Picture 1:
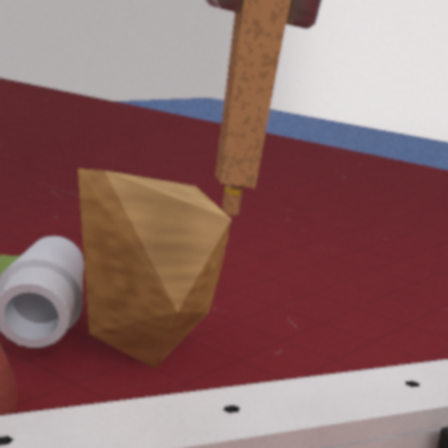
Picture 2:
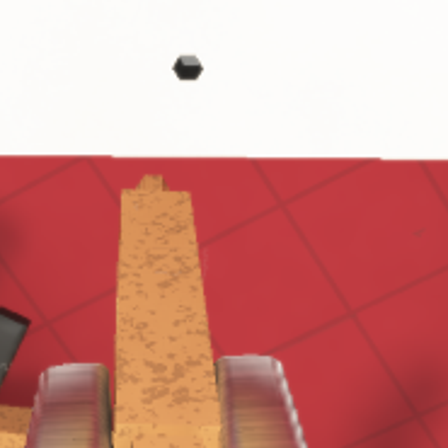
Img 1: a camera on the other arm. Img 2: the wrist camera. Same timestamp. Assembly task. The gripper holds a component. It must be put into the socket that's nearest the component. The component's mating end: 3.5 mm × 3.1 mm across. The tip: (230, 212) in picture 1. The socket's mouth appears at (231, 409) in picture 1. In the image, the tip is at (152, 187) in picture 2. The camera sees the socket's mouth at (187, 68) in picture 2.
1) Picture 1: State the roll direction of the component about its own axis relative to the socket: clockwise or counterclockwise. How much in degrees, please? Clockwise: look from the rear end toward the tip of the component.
6° clockwise
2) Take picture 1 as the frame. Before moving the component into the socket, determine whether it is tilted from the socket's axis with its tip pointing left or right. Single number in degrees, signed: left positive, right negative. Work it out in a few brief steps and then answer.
Tip at (230, 212)
30 mm back along its center line: (254, 55)
If it were straight, that would be at (232, 52)
The difference has a component of 22.1 px right
At about 5.44 px/mm, that's 22.1 / 5.44 = 4.1 mm
Its rear end leans asin(4.1 / 30) = 8° that way, so its tip points left
Final answer: +8
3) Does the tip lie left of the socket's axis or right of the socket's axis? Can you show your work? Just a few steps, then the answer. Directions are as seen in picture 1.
Tip at (230, 212), socket at (231, 409)
Gap along the axis ≈ 43.9 mm
Pushed straight in, it lands at (227, 401)
Its miss has a component of 3.9 px left
Scale that way ≈ 4.42 px/mm
Offset = 3.9 / 4.42 = 0.9 mm
Final answer: Left
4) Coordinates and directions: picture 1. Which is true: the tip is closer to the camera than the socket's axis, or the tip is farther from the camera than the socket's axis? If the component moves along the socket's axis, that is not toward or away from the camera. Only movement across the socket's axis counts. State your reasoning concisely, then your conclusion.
Picture 1: tip at (230, 212), socket at (231, 409)
Picture 2: tip at (152, 187), socket at (187, 68)
Let g be the gap along the axis, d the offset away from picture 1's camera, and s the offset to the right in picture 1
s ≈ -0.9 mm
In picture 1 it looks 39.9 mm out along the axis: 0.87 g + 0.49 d = 39.9
In picture 2 it looks 13.2 mm out along the axis: 0.37 g - 0.93 d + 0.04 s = 13.2
Solving: g = 44.0 mm, d = 3.3 mm
Final answer: Farther
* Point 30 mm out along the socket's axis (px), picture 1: (233, 283)
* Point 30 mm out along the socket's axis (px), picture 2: (165, 162)
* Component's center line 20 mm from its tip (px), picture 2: (157, 287)
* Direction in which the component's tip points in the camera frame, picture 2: [-0.04, -0.46, 0.89]
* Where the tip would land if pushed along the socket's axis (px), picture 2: (188, 44)
